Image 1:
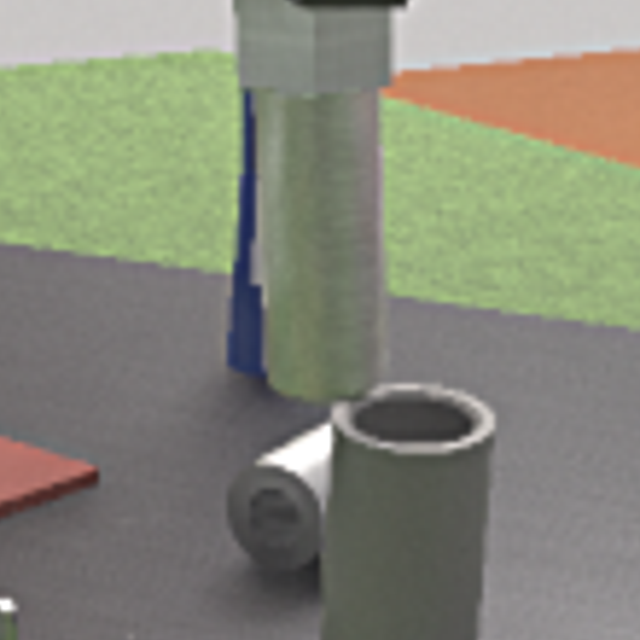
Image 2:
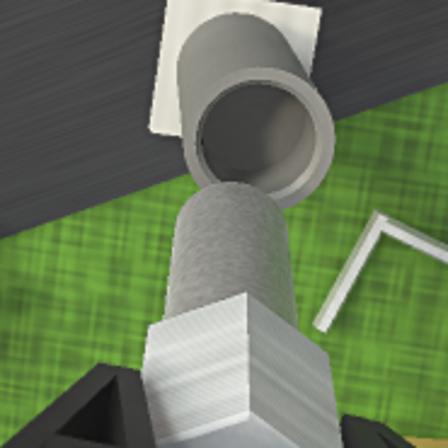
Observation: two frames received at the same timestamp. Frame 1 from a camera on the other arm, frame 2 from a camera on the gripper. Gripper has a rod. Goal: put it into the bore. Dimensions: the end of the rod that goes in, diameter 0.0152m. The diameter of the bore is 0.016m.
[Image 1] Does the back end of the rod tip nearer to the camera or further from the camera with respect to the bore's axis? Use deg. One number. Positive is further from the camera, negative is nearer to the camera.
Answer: +1
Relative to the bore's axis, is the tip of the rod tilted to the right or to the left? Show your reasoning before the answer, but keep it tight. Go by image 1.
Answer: Tip at [328, 388]
30 mm back along its center line: [320, 161]
If it were straight, that would be at [340, 162]
The difference has a component of 20.3 px to the left
At about 8.28 px/mm, that's 20.3 / 8.28 = 2.5 mm
Its back end leans asin(2.5 / 30) = 5° that way, so its tip points to the right
=> Right
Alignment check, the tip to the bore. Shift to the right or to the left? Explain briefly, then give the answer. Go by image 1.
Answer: Tip at [328, 388], bore at [414, 417]
Gap along the axis ≈ 5.1 mm
Pushed straight in, it lands at [326, 426]
Its miss has a component of 86.8 px to the left
Scale that way ≈ 7.86 px/mm
Offset = 86.8 / 7.86 = 11.0 mm
=> Right
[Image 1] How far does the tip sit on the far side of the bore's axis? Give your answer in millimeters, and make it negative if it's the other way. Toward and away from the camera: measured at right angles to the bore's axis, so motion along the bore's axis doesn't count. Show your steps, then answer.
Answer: Image 1: tip at [328, 388], bore at [414, 417]
Image 2: tip at [231, 229], bore at [259, 141]
Let g be the gap along the axis, d the offset away from image 1's camera, and s the offset to the right in image 1
s ≈ -11.0 mm
In image 1 it looks 3.0 mm out along the axis: 0.91 g + 0.41 d + 0.01 s = 3.0
In image 2 it looks 10.2 mm out along the axis: 0.28 g - 0.82 d - 0.5 s = 10.2
Solving: g = 5.2 mm, d = -4.0 mm
=> -4.0
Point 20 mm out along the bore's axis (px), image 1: [423, 272]
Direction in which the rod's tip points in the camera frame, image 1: [-0.01, 0.96, 0.28]
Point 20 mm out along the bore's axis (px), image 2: [273, 186]
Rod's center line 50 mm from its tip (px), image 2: [230, 435]
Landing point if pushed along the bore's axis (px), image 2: [228, 217]
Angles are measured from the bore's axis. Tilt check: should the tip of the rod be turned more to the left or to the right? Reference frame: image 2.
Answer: left
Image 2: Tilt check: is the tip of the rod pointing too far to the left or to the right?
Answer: right
